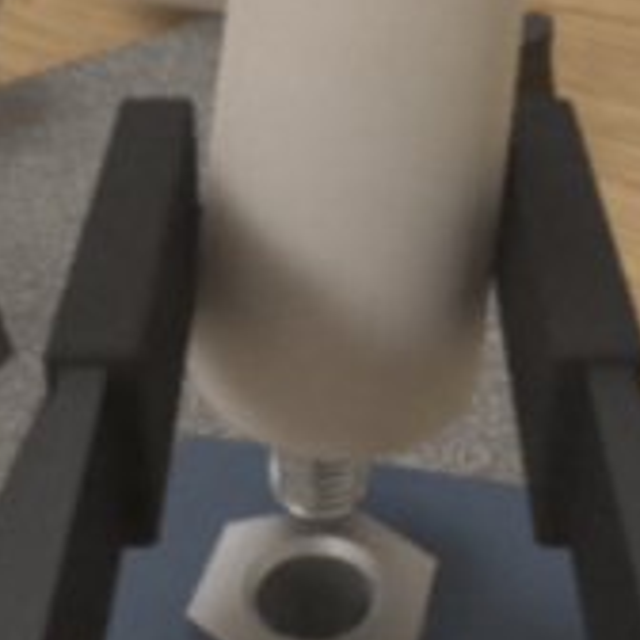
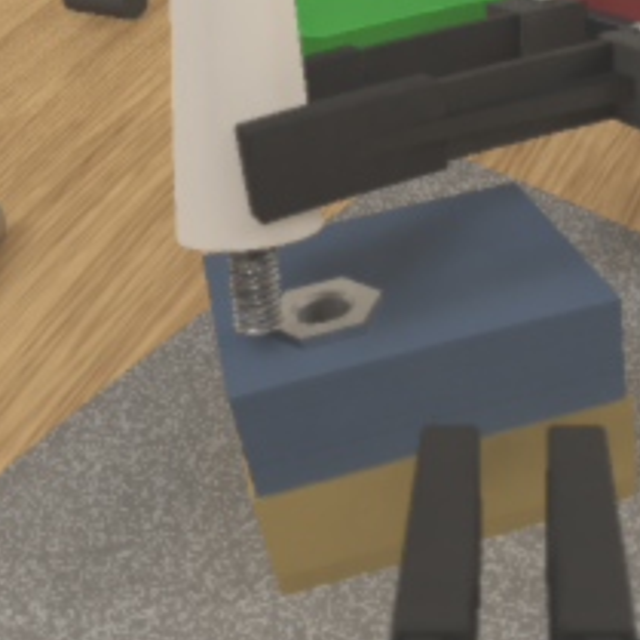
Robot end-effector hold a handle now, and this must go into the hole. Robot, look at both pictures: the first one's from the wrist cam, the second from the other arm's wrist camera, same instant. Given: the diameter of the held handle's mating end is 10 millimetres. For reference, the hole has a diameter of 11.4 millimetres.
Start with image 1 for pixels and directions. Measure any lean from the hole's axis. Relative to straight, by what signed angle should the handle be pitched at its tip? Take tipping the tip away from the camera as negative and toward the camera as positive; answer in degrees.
+9°
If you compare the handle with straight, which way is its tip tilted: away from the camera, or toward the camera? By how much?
Away from the camera, 9 degrees
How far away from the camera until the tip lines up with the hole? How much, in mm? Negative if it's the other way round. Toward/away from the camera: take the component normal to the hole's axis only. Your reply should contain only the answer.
-13.6
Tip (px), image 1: (317, 483)
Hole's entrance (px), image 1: (314, 586)
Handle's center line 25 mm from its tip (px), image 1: (339, 304)
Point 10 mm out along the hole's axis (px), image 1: (313, 505)
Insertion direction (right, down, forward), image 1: [0.00, 0.89, 0.46]
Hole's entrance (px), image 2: (322, 306)
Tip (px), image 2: (259, 326)
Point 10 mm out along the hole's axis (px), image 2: (313, 262)
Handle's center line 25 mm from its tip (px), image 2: (247, 202)
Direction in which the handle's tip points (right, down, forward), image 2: [0.01, 0.88, 0.47]
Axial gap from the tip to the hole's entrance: 1.0 mm
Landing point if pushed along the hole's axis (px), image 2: (260, 330)
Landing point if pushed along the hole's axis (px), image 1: (317, 490)
